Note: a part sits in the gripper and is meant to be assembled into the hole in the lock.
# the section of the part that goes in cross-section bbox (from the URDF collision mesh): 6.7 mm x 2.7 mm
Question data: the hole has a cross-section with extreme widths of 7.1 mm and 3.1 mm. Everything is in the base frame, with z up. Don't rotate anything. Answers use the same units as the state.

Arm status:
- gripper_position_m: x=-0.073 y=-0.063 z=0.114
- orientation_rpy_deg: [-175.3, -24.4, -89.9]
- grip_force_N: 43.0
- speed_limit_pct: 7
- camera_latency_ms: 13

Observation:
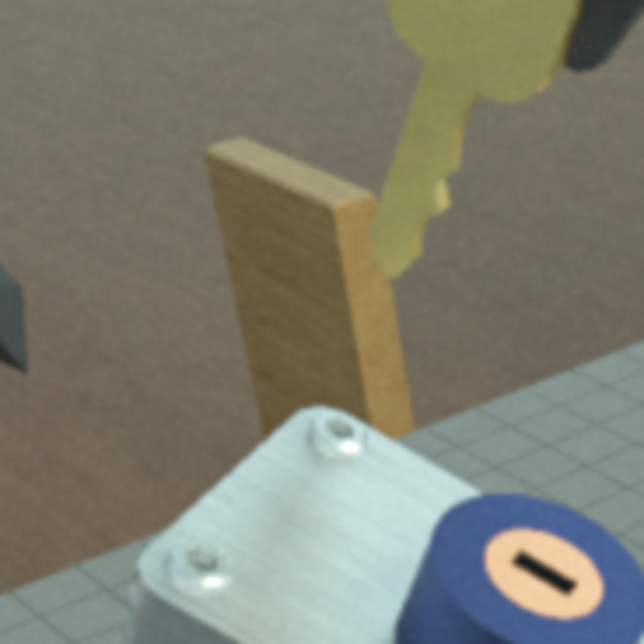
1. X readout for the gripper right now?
-0.073
